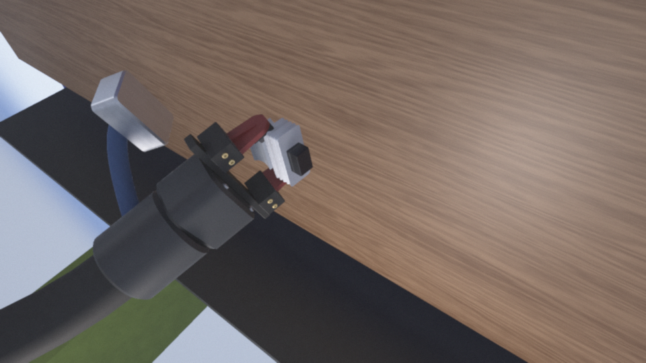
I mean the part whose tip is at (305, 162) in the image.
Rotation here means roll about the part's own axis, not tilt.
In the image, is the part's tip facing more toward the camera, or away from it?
toward
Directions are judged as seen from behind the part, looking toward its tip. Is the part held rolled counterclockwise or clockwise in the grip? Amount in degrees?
counterclockwise, 18°
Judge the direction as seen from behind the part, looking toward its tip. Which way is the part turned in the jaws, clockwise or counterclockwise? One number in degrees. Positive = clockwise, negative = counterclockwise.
-18
